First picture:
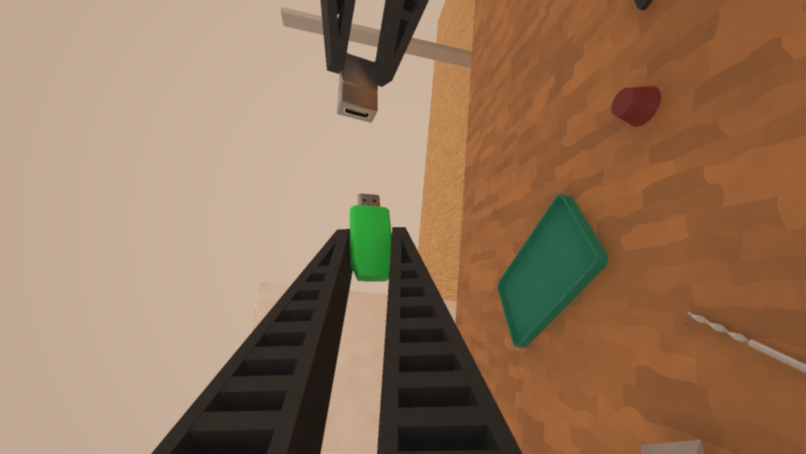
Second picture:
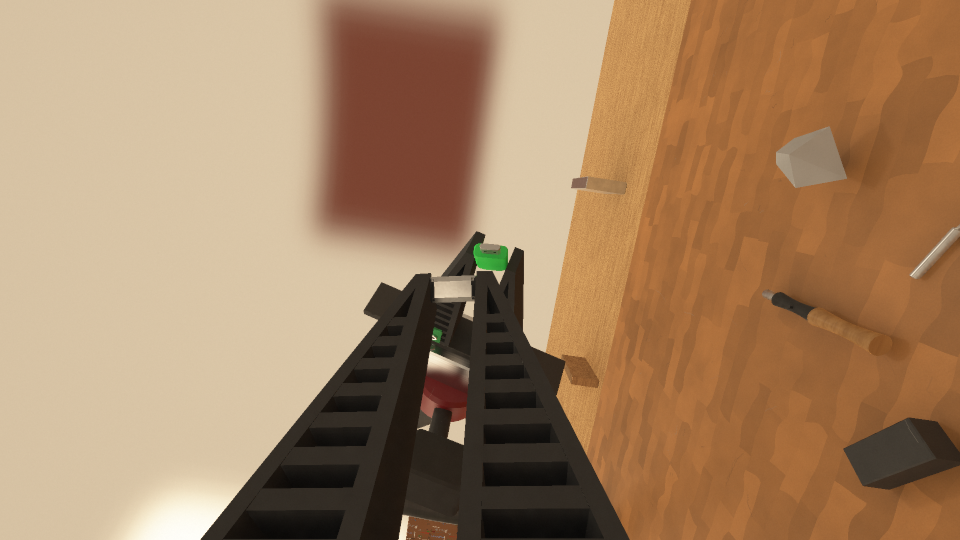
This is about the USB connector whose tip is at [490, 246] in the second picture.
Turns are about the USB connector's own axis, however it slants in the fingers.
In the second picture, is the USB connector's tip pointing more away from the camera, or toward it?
toward
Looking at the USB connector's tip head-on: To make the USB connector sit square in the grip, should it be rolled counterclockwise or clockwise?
clockwise
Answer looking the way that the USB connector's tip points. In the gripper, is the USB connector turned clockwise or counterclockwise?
clockwise
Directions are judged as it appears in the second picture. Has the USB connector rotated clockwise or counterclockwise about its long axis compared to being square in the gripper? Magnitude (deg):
counterclockwise, 17°
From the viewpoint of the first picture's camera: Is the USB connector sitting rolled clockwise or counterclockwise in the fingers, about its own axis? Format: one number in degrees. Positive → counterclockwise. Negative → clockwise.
-17
